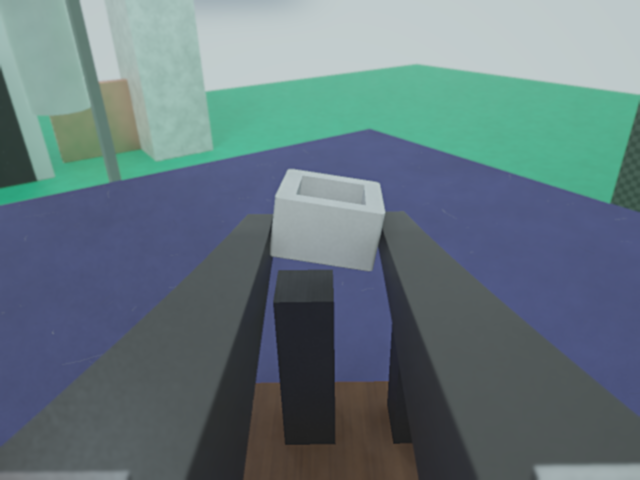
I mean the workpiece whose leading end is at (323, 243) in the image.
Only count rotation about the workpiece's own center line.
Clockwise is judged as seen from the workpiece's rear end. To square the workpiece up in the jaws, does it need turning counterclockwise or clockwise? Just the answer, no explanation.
Counterclockwise

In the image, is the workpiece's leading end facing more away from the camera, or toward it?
Away
